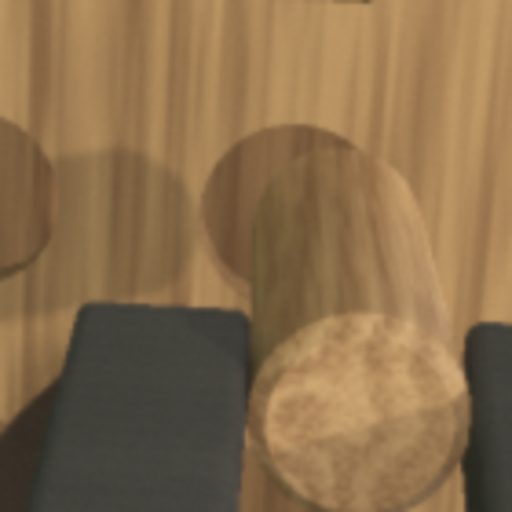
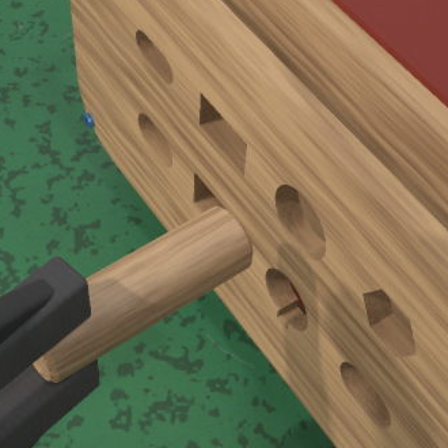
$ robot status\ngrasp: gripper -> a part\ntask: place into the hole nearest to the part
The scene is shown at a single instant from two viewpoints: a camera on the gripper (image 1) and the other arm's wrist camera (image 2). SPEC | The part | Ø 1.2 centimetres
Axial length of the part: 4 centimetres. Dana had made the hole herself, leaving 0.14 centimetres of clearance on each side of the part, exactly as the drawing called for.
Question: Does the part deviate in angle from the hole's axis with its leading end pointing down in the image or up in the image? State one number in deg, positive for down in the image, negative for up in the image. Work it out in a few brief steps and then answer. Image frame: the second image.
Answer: Leading end at x=234, y=235
20 mm back along its center line: x=138, y=291
If it were straight, that would be at x=134, y=287
The difference has a component of 4.8 px down in the image
At about 6.12 px/mm, that's 4.8 / 6.12 = 0.8 mm
Its back end leans asin(0.8 / 20) = 2° that way, so its leading end points up in the image
Answer: -2
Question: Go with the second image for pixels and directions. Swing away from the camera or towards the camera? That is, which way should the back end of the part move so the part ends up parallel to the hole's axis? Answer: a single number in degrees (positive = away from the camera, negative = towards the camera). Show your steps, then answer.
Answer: Leading end at x=234, y=235
20 mm back along its center line: x=138, y=291
If it were straight, that would be at x=134, y=287
The difference has a component of 1.6 px towards the camera
At about 1.62 px/mm, that's 1.6 / 1.62 = 1.0 mm
Its back end leans asin(1.0 / 20) = 3° that way, so its leading end points away from the camera
Answer: +3
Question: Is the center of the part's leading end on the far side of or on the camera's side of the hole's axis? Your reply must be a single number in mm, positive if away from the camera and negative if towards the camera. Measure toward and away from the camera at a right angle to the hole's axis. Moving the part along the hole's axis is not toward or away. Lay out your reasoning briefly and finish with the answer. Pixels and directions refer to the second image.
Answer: Leading end at x=234, y=235, hole at x=299, y=222
Gap along the axis ≈ 12.7 mm
Pushed straight in, it lands at x=294, y=203
Its miss has a component of 3.9 px towards the camera
Scale that way ≈ 2.44 px/mm
Offset = 3.9 / 2.44 = 1.6 mm
Answer: -1.6
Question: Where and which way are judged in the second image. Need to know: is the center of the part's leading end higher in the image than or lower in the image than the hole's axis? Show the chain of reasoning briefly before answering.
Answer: Leading end at x=234, y=235, hole at x=299, y=222
Gap along the axis ≈ 12.7 mm
Pushed straight in, it lands at x=294, y=203
Its miss has a component of 19.3 px up in the image
Scale that way ≈ 5.68 px/mm
Offset = 19.3 / 5.68 = 3.4 mm
Answer: Higher
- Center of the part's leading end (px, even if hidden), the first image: x=336, y=227
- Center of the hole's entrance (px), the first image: x=293, y=219
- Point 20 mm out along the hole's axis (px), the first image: x=290, y=278
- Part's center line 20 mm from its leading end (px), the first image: x=346, y=312
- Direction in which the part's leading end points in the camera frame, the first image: [0.02, -0.38, 0.92]
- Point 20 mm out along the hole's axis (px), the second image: x=205, y=273
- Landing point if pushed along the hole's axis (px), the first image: x=334, y=193
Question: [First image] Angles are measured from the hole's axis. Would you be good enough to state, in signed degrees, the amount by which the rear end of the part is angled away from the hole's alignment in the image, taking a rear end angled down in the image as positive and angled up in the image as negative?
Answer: +3°
